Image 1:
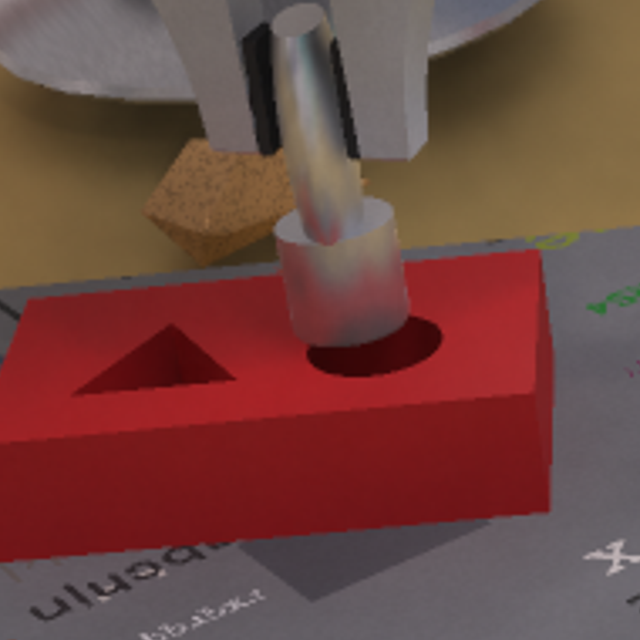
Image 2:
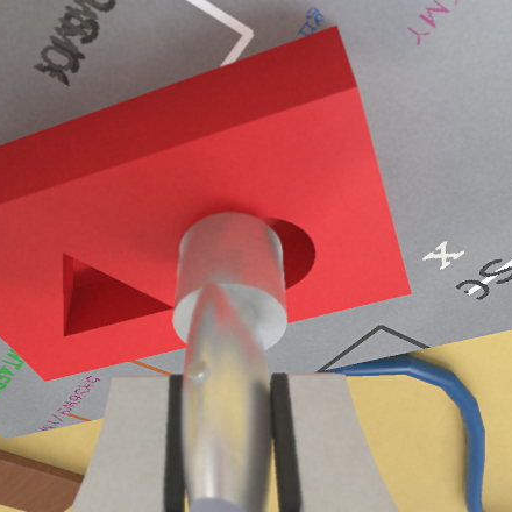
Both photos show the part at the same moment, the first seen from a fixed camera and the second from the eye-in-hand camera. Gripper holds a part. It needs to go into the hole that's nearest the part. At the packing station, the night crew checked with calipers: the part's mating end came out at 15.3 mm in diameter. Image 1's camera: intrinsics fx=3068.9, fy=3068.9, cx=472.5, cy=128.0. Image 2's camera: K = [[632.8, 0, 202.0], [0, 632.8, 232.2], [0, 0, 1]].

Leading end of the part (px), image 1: [352, 323]
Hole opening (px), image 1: [374, 345]
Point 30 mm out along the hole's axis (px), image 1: [341, 127]
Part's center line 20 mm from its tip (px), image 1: [326, 178]
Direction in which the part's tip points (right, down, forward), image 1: [0.15, 0.93, 0.34]
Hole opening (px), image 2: [259, 258]
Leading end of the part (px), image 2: [230, 249]
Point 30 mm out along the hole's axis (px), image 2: [275, 436]
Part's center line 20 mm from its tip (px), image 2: [229, 357]
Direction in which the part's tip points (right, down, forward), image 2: [0.04, -0.67, 0.74]
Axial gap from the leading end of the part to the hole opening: 1.1 mm
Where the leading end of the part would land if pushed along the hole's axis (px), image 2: [230, 243]
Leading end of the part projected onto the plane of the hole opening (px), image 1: [353, 331]
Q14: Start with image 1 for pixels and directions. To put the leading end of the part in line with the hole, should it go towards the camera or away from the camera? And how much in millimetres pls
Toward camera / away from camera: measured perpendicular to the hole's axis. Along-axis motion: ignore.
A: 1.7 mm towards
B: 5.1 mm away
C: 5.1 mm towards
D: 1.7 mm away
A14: C
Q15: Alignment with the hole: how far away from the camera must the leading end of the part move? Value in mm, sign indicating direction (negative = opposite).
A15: -5.1
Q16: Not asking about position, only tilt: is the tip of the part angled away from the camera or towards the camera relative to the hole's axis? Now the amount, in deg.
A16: 2° towards
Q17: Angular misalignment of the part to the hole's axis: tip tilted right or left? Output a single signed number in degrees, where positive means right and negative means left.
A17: 1
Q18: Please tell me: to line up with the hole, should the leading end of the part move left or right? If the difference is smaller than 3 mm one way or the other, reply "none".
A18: none
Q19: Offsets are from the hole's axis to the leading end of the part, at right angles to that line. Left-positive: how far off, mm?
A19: 2.4 mm
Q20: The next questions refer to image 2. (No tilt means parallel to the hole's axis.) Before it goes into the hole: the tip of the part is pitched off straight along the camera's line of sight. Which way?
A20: Away from the lens
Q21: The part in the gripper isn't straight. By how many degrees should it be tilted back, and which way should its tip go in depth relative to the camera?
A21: 2°, tip toward the camera
